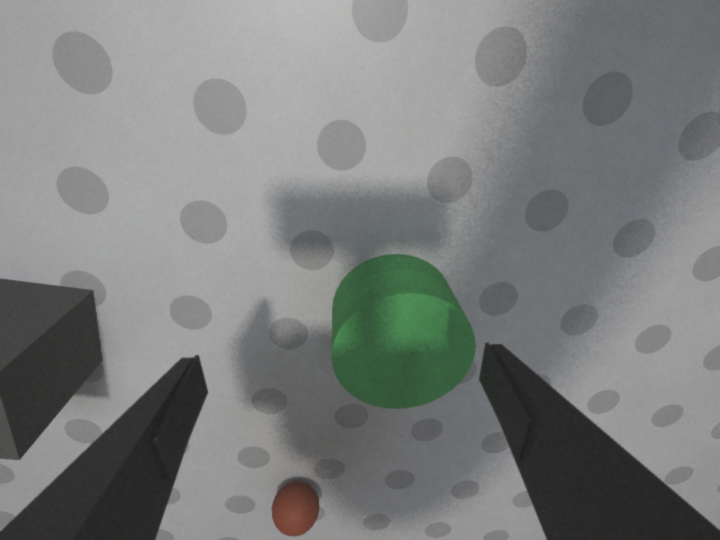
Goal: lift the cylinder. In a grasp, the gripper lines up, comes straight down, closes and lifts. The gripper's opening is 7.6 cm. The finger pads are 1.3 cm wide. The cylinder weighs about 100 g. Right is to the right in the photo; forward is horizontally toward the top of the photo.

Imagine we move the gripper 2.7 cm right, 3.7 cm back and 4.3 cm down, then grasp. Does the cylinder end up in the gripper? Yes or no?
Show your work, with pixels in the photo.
Open fingertips: (318, 366) and (496, 358)
Their height above the table: 4.2 cm
Way in: clear.
Between the pads: nothing. They close 0.4 cm short of it.
Answer: No

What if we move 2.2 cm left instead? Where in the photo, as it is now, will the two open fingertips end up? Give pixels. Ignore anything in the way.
(118, 377) and (401, 364)

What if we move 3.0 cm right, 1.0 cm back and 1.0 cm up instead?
(316, 426) and (597, 411)
